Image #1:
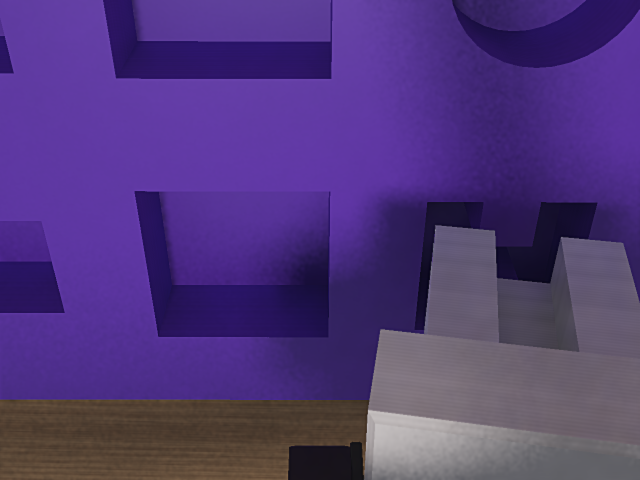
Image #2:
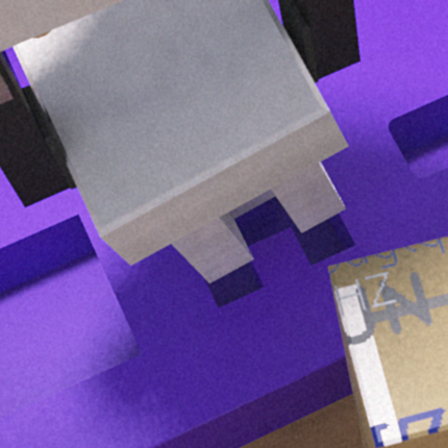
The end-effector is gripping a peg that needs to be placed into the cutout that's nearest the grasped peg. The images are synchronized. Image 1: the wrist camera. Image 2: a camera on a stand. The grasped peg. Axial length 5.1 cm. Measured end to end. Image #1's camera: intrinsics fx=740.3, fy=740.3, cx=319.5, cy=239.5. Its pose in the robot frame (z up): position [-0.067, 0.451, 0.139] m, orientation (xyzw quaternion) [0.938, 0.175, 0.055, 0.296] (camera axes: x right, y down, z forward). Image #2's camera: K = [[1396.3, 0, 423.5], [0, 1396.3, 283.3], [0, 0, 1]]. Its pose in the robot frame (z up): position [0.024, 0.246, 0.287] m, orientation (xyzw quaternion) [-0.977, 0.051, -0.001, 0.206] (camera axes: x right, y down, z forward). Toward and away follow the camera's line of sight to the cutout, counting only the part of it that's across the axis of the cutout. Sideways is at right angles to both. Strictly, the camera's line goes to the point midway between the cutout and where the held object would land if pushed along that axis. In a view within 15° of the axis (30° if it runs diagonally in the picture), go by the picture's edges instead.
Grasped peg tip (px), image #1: (513, 299)
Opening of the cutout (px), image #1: (500, 270)
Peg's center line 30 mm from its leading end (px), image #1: (521, 426)
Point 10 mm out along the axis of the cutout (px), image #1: (511, 302)
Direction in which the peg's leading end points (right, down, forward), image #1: [0.17, -0.57, 0.80]
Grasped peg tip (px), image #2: (248, 186)
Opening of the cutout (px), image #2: (257, 216)
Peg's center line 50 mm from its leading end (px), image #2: (165, 74)
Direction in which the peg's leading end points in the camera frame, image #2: [0.17, 0.32, 0.93]
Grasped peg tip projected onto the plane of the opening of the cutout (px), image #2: (254, 210)
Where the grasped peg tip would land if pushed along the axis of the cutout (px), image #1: (501, 264)

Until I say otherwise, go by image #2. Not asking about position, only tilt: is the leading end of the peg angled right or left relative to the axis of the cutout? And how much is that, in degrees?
Right, 10°

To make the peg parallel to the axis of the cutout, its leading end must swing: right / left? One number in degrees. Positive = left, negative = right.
10

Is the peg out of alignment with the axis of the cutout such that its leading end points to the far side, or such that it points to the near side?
Far side

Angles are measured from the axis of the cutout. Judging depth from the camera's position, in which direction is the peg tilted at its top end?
Toward the camera's position

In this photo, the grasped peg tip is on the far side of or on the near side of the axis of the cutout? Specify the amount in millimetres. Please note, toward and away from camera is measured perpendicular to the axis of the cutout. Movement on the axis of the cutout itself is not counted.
Far side, 1.4 mm

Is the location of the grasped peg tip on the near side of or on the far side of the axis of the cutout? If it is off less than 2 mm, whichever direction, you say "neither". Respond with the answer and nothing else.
neither

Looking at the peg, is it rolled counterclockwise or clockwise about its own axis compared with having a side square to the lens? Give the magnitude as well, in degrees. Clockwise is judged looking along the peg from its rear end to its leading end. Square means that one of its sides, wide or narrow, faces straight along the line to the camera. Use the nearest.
Clockwise, 8°
